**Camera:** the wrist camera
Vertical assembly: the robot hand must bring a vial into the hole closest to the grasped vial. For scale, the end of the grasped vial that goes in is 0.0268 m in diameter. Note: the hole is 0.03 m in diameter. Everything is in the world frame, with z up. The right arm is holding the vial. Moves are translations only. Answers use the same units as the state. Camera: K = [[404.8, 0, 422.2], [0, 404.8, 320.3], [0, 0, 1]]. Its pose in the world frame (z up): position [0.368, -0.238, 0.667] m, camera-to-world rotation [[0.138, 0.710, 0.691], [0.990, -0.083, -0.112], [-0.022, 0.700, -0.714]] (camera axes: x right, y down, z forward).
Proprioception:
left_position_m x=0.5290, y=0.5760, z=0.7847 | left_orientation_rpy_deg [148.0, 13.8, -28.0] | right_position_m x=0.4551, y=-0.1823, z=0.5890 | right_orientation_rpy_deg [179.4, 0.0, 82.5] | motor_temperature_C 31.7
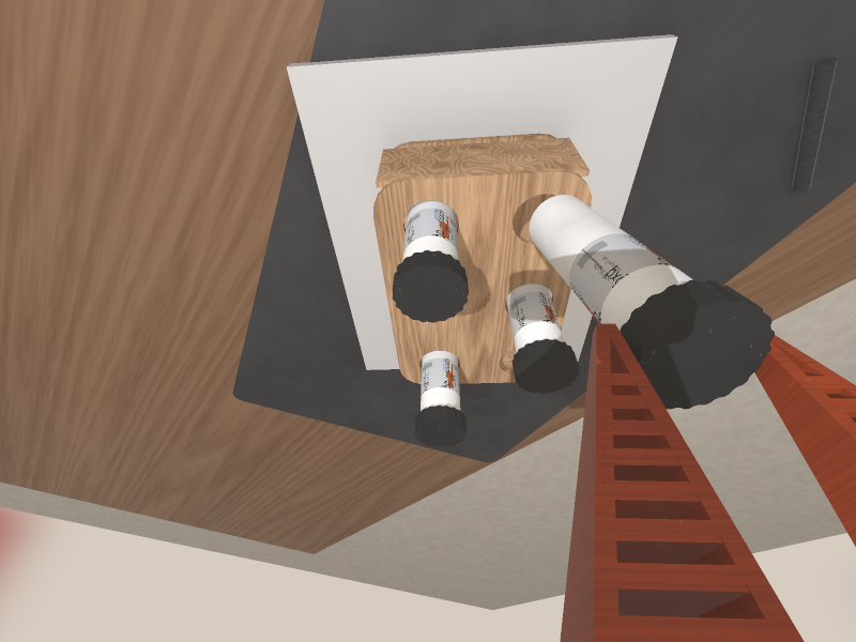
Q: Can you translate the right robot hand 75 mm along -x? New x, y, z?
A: x=0.3801, y=-0.1823, z=0.5890

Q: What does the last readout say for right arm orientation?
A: [179.4, 0.0, 82.5]
